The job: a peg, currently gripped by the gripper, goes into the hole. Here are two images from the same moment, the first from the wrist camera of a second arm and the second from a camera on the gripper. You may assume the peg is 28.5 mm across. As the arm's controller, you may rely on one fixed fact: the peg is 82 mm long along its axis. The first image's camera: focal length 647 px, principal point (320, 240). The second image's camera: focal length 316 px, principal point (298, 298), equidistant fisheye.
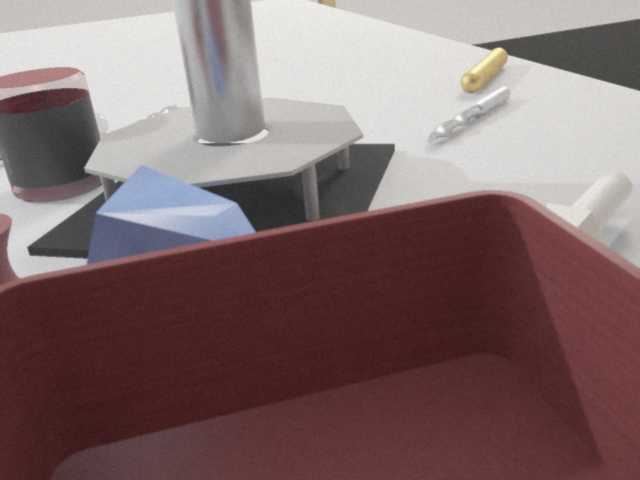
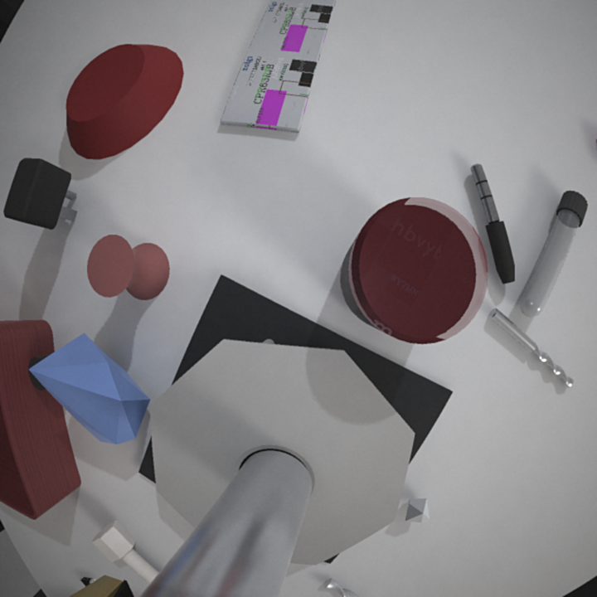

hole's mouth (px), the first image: (232, 133)
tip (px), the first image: (230, 128)
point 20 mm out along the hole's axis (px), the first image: (225, 84)
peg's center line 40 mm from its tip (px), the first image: (215, 28)
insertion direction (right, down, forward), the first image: [0.08, 0.89, 0.45]
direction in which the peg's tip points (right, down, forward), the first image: [0.06, 0.83, 0.55]
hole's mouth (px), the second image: (273, 480)
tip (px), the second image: (275, 481)
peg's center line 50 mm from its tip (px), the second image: (229, 571)
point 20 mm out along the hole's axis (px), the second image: (265, 509)
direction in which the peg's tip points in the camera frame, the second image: [0.18, 0.01, 0.98]
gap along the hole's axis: 2 mm
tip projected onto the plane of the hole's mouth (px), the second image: (276, 479)
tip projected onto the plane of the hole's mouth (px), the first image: (231, 132)

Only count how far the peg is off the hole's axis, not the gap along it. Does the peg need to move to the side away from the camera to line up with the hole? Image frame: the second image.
Yes

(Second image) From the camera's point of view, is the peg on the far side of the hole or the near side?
The near side

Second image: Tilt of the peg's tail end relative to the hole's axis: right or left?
left
